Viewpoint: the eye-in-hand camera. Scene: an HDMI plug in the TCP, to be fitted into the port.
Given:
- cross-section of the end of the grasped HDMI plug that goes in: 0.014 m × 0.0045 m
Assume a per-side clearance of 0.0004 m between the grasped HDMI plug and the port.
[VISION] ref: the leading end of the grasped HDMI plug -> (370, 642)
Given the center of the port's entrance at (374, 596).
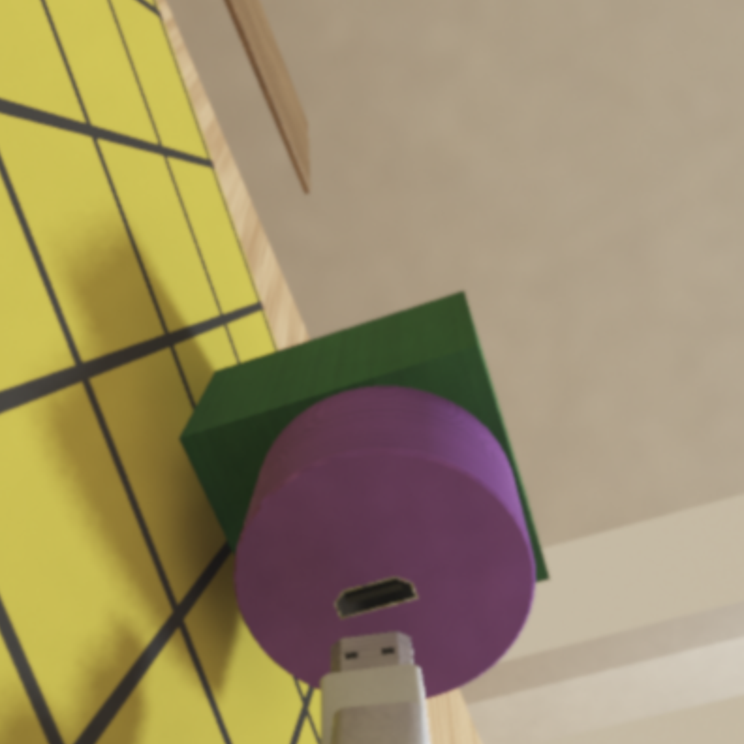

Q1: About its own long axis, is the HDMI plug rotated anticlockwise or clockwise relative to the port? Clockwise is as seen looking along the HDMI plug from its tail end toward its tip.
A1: clockwise
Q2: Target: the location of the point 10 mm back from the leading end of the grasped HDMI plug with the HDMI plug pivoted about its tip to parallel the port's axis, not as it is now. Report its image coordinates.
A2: (368, 680)
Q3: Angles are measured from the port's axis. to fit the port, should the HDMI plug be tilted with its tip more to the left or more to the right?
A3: right
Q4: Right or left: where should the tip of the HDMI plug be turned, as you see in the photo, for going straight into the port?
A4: right
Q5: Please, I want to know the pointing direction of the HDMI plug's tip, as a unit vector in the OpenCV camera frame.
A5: [-0.05, -0.59, 0.81]
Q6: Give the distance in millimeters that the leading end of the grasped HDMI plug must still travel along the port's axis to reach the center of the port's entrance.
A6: 12.2 mm
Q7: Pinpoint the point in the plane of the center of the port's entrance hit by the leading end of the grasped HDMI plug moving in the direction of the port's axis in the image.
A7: (372, 601)
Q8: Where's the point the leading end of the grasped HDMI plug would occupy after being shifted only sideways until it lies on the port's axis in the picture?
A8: (372, 636)
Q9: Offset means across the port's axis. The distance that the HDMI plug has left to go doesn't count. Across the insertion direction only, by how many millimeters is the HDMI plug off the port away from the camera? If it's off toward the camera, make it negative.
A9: +1.2 mm
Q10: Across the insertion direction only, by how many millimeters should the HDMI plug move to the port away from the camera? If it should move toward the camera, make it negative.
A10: -1.2 mm
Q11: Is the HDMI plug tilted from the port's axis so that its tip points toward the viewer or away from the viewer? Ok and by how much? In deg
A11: 11 degrees toward
